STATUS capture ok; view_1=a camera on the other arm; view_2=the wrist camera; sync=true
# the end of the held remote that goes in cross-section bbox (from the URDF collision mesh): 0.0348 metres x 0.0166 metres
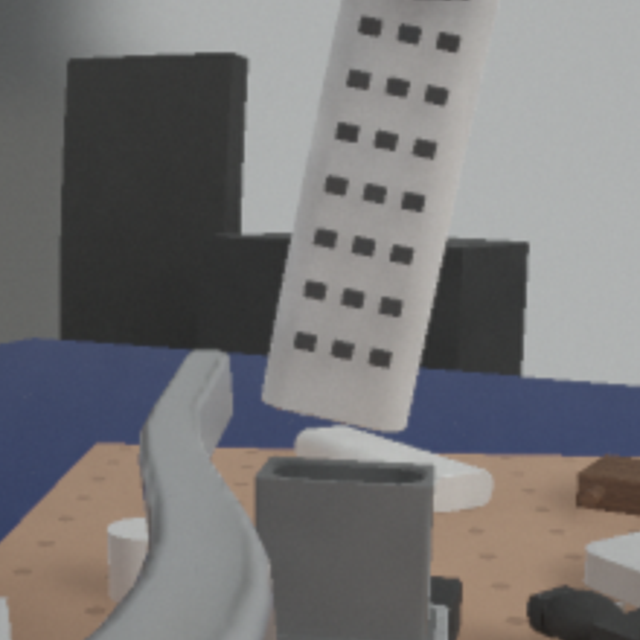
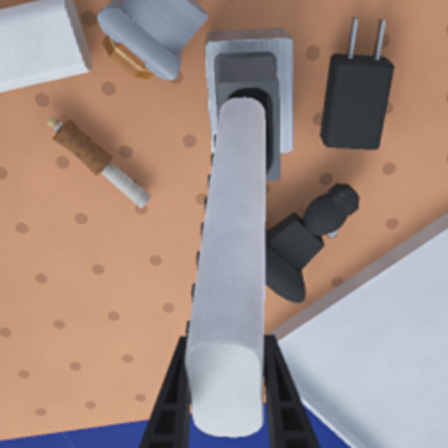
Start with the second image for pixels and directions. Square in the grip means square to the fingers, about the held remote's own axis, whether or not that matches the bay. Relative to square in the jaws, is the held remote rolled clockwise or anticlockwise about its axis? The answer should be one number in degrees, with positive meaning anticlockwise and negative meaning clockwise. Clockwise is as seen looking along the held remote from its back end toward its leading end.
2.2
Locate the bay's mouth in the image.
[250, 133]
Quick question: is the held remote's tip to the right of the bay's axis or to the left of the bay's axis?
Left
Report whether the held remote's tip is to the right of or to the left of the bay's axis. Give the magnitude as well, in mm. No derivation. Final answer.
Left, 3.0 mm
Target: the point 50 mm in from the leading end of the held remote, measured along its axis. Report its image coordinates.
[237, 223]
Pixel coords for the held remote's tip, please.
[243, 139]
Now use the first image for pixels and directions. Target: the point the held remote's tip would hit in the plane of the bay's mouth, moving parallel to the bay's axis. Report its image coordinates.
[332, 473]
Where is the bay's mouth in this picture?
[347, 470]
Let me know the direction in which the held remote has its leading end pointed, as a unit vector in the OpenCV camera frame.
[-0.22, 0.95, 0.22]
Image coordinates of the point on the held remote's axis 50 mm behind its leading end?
[375, 204]
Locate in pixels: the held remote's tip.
[333, 411]
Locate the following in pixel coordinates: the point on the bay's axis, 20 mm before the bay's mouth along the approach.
[350, 389]
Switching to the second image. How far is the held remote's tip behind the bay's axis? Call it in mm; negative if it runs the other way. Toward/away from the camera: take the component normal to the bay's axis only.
-3.6
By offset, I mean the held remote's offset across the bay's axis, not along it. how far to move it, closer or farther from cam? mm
farther, 3.6 mm
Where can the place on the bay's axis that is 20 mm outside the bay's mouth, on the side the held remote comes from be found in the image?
[252, 152]
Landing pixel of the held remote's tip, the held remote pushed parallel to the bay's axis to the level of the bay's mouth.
[241, 126]
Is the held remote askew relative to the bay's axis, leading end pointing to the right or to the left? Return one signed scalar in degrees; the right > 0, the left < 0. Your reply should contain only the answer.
5.0
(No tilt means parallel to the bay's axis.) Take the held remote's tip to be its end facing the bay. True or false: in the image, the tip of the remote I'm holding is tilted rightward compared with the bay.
True
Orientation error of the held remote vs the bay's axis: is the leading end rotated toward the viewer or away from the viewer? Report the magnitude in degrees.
Toward, 9.4°
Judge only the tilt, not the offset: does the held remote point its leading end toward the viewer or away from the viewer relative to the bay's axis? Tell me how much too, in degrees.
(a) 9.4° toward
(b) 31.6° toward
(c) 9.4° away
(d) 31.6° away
a
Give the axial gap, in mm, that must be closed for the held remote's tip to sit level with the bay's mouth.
15.1 mm
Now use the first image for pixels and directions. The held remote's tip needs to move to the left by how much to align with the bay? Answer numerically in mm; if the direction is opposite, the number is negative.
-3.7
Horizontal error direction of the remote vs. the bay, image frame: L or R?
L
